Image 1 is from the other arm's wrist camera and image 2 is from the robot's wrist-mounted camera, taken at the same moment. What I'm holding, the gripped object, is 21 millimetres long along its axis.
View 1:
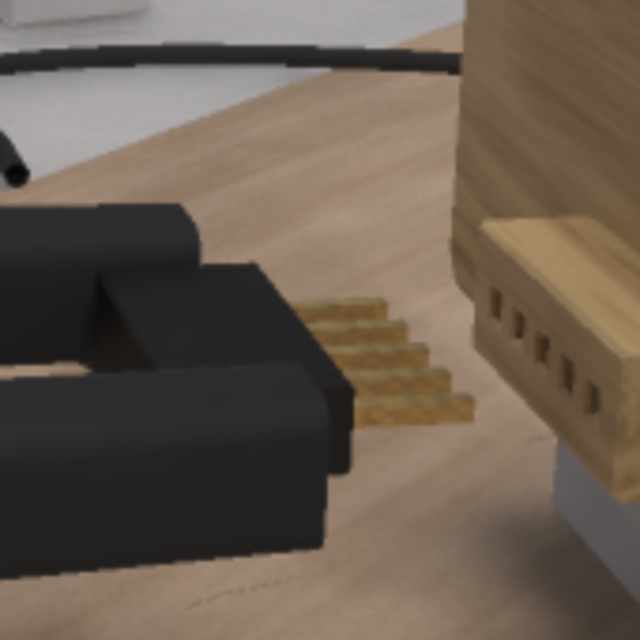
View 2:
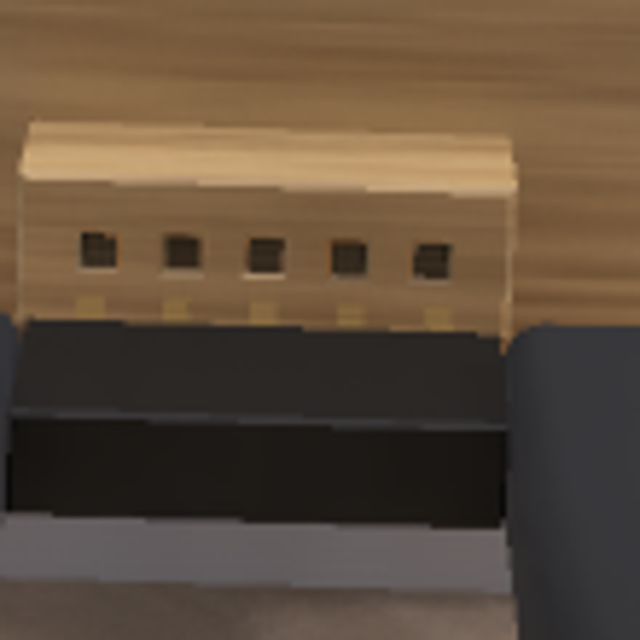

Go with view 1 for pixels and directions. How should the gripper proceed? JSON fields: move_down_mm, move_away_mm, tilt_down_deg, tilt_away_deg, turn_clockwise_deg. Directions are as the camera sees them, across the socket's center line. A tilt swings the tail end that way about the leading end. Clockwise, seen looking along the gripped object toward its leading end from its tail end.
{"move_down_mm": 0.1, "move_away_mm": 0.1, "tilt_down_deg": 0, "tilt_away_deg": 0, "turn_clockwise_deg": 0}
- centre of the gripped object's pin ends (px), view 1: [426, 356]
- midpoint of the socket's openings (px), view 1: [541, 352]
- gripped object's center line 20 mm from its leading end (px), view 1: [139, 369]
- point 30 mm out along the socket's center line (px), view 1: [113, 373]
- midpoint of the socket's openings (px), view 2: [265, 258]
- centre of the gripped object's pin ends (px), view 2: [264, 310]
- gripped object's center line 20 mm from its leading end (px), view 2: [258, 465]
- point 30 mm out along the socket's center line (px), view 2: [256, 485]
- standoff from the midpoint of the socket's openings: 8 mm
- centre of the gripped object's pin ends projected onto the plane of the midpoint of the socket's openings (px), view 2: [266, 255]
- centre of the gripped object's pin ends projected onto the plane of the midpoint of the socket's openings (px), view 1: [541, 350]
